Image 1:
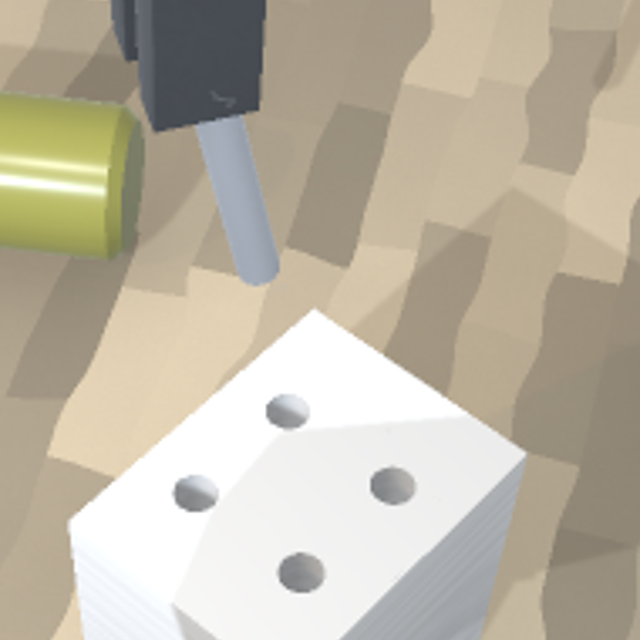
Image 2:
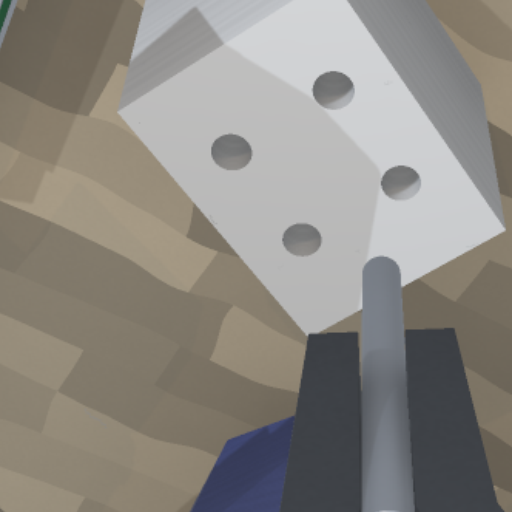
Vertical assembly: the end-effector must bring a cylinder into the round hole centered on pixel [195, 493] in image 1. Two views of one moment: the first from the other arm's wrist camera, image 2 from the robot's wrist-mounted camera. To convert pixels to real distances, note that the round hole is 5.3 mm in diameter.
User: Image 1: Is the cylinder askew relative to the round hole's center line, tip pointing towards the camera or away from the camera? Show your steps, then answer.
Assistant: If it were straight, the cylinder would be seen about 43° from end-on
It's seen about 40° from end-on
Its back end leans 43 - 40 = 3° towards the camera, so its tip points away from the camera
So: away
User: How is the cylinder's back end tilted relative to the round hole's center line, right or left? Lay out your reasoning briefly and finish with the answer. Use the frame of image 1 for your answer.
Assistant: Tip at (259, 271)
20 mm back along its center line: (222, 136)
If it were straight, that would be at (264, 123)
The difference has a component of 41.3 px left
At about 10.8 px/mm, that's 41.3 / 10.8 = 3.8 mm
Its back end leans asin(3.8 / 20) = 11° that way, so its tip points right
So: left
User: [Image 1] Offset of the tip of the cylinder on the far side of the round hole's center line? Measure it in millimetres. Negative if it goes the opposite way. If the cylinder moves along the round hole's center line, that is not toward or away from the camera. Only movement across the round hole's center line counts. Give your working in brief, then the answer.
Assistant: Image 1: tip at (259, 271), round hole at (195, 493)
Image 2: tip at (381, 272), round hole at (333, 90)
Let g be the gap along the axis, d the offset away from image 1's camera, and s the offset to the right in image 1
s ≈ 6.8 mm
In image 1 it looks 22.6 mm out along the axis: 0.58 g + 0.82 d - 0.02 s = 22.6
In image 2 it looks 5.6 mm across the axis (right is positive): 0.97 d - 0.24 s = 5.6
Solving: g = 28.7 mm, d = 7.5 mm
So: 7.5
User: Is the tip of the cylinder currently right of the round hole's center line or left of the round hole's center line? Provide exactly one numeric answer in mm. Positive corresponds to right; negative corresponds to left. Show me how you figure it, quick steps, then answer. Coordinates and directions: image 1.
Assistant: Tip at (259, 271), round hole at (195, 493)
Gap along the axis ≈ 28.9 mm
Pushed straight in, it lands at (254, 441)
Its miss has a component of 58.6 px right
Scale that way ≈ 8.61 px/mm
Offset = 58.6 / 8.61 = 6.8 mm
So: 6.8
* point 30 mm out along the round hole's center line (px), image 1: (192, 319)
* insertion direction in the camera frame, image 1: [0.00, 0.52, 0.86]
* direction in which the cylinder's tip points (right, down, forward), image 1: [0.20, 0.45, 0.87]
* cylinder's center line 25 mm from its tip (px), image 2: (383, 365)
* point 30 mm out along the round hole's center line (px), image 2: (333, 214)
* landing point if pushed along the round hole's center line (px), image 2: (376, 150)
